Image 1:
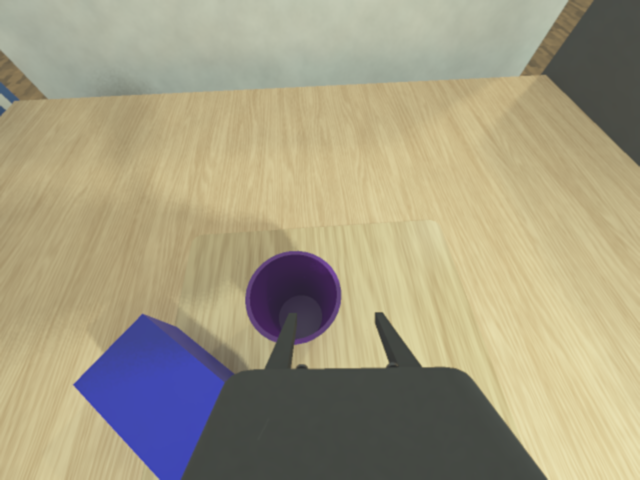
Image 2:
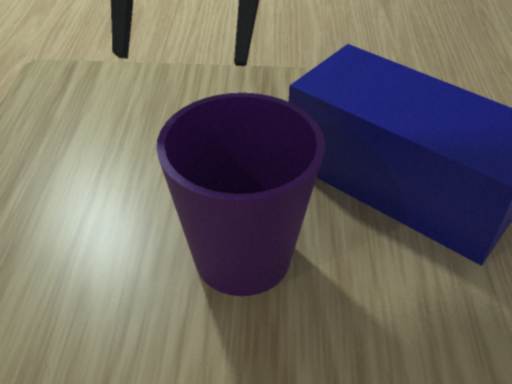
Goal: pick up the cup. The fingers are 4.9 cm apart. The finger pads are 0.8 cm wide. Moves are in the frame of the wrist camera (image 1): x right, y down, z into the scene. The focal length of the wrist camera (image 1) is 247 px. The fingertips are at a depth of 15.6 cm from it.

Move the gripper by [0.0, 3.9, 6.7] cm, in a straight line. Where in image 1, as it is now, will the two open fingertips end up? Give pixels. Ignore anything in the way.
[304, 337] and [358, 336]

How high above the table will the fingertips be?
2.6 cm

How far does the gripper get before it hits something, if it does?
About 2.7 cm

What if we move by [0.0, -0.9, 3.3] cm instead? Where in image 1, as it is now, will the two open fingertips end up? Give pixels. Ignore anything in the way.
[300, 292] and [365, 291]

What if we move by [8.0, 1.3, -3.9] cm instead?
[458, 370] and [561, 369]
